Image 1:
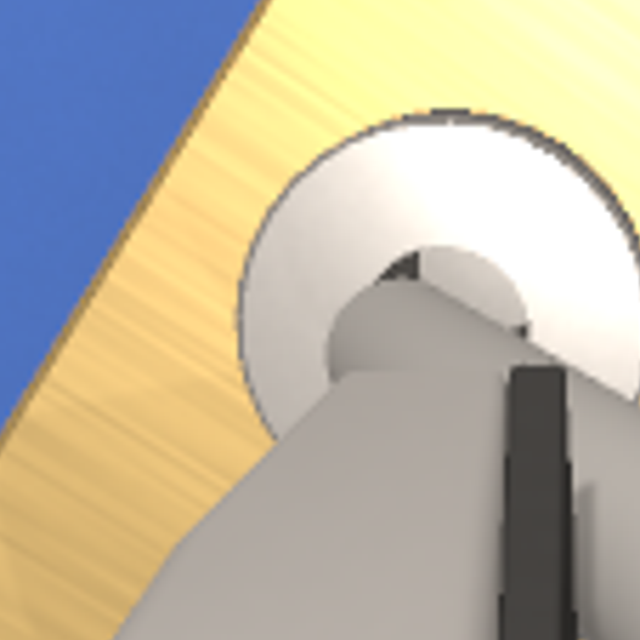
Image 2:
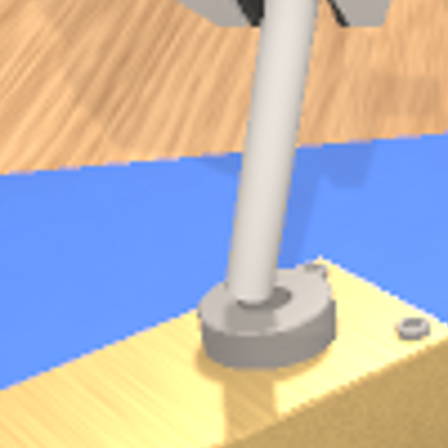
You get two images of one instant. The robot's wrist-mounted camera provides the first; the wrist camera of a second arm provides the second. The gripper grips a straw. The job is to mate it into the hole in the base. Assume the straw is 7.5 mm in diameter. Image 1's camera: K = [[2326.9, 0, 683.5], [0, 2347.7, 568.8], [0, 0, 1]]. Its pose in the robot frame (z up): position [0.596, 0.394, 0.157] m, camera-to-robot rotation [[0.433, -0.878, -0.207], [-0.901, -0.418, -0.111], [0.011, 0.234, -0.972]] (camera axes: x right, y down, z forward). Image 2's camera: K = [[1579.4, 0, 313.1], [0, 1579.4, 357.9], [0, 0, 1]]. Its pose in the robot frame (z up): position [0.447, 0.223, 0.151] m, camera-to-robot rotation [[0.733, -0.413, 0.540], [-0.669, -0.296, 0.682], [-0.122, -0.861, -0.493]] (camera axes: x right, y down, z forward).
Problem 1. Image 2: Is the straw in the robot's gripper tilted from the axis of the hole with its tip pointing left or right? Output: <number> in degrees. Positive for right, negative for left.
-15
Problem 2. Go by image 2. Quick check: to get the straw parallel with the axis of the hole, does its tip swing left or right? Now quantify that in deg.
15° right
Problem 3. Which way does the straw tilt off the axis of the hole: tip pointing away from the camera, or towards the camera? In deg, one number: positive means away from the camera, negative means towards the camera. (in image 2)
+8
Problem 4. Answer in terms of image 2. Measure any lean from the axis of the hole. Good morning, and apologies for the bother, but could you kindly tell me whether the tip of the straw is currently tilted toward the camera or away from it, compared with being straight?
Away
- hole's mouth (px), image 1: [444, 331]
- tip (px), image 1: [400, 353]
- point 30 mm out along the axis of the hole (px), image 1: [374, 438]
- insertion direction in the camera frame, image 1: [-0.01, -0.23, 0.97]
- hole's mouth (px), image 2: [264, 298]
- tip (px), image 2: [248, 288]
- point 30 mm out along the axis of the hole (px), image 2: [236, 116]
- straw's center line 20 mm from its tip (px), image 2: [265, 175]
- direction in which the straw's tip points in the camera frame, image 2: [-0.15, 0.80, 0.58]
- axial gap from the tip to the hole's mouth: 2 mm
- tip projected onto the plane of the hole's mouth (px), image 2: [250, 300]
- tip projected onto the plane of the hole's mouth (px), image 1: [405, 347]
